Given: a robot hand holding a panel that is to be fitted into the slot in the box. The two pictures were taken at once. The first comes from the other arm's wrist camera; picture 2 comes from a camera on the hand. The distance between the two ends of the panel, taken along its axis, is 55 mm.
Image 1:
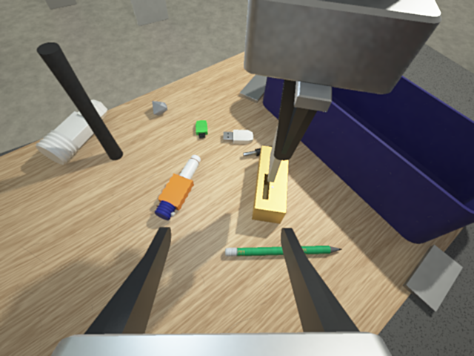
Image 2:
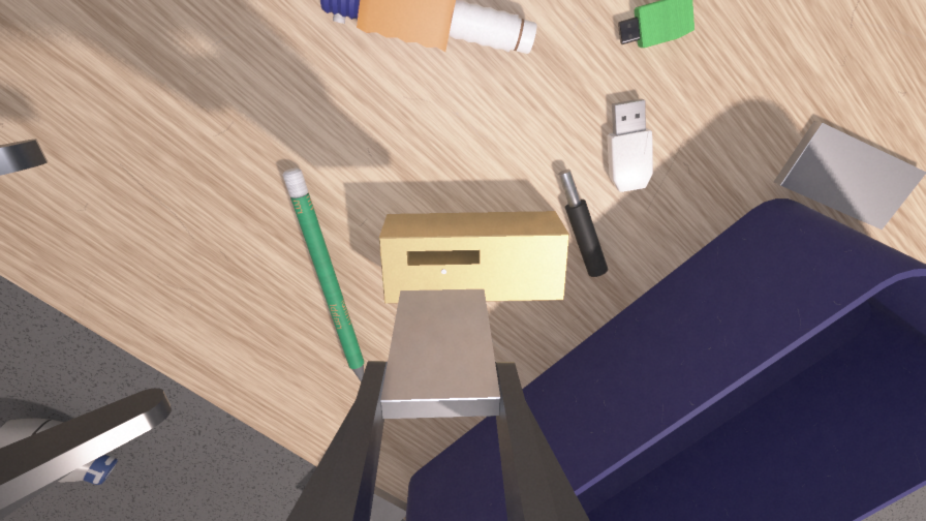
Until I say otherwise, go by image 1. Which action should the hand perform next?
It's lined up and straight, so push it straight in.
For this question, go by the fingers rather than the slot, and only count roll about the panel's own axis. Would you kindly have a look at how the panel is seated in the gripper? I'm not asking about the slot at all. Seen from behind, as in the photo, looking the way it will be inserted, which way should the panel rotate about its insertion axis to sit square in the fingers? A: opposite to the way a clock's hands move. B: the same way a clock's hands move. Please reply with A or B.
B
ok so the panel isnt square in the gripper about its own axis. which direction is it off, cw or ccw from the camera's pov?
ccw
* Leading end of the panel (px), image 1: (271, 168)
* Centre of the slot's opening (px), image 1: (266, 186)
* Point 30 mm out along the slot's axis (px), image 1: (271, 169)
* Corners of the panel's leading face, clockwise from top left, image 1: (269, 154), (276, 155), (274, 182), (267, 181)
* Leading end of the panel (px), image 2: (442, 296)
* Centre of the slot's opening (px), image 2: (443, 257)
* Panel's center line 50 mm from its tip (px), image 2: (441, 394)
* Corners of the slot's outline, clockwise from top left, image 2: (406, 251), (480, 249), (479, 264), (407, 265)
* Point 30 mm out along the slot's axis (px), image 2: (442, 293)
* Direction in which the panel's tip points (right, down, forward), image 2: [-0.03, -0.41, 0.91]
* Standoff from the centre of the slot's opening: 32.1 mm
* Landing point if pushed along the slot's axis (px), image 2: (443, 257)
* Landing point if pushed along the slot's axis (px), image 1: (266, 186)
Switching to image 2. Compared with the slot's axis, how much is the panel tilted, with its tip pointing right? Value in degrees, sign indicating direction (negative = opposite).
0
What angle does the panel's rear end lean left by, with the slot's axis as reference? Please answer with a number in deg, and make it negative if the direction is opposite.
0
